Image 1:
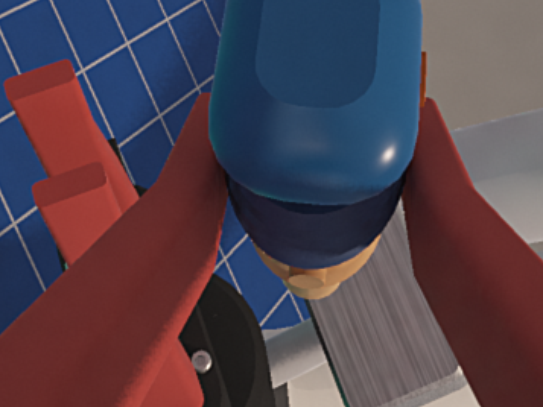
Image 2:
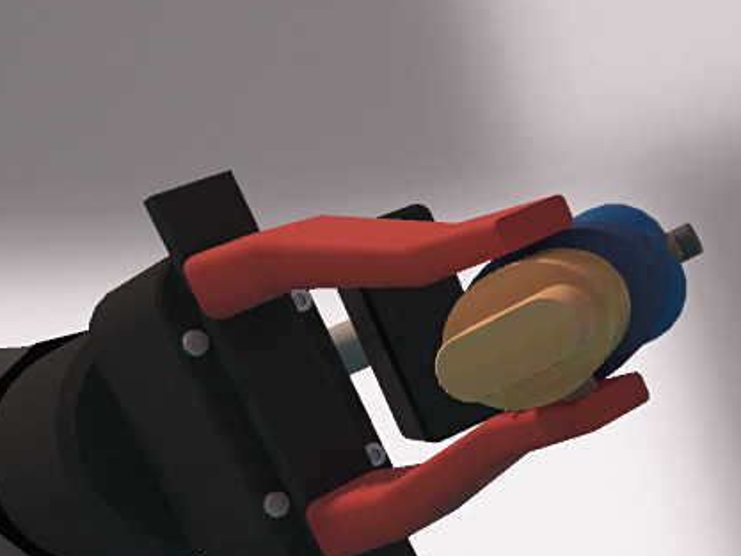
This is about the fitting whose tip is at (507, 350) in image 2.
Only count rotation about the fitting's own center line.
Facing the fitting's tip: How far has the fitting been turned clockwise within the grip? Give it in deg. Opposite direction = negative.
-4.4

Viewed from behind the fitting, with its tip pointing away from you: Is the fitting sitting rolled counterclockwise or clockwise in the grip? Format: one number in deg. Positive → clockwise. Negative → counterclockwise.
4.4

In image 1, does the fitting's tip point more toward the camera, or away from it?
Away
